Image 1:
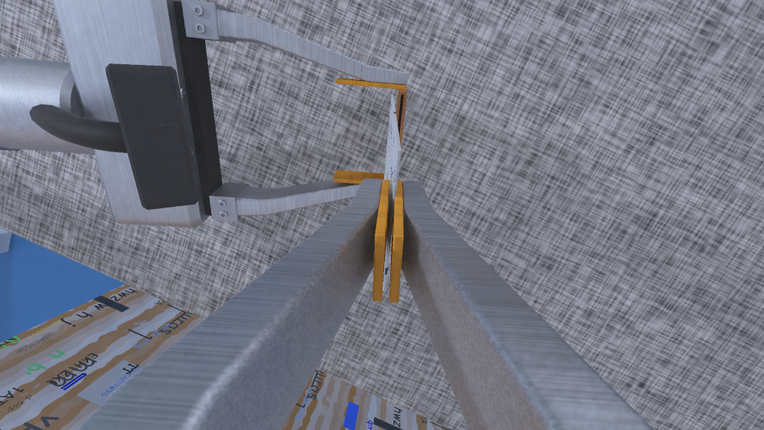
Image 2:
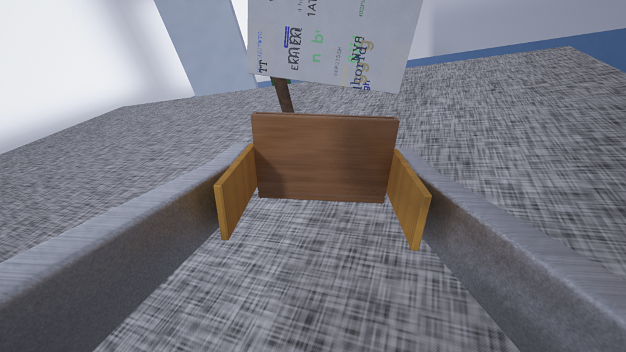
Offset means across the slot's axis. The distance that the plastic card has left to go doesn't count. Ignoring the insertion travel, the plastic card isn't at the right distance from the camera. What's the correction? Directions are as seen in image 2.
Move it farther from the camera.
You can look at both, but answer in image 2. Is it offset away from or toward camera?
Toward
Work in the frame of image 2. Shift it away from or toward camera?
Away
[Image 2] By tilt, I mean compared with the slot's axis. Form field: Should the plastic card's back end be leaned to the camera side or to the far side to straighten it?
The back end should be leaned 3° to the camera side.
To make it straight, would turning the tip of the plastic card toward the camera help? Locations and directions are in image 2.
No
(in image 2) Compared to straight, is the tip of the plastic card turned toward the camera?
Yes
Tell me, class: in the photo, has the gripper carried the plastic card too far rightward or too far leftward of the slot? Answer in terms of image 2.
It has carried it too far leftward.
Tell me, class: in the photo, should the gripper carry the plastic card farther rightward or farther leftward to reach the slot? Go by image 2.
It should carry it farther rightward.
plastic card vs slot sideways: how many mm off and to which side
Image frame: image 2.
1 mm, left
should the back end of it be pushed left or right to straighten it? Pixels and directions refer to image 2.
left
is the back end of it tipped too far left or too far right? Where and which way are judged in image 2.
right
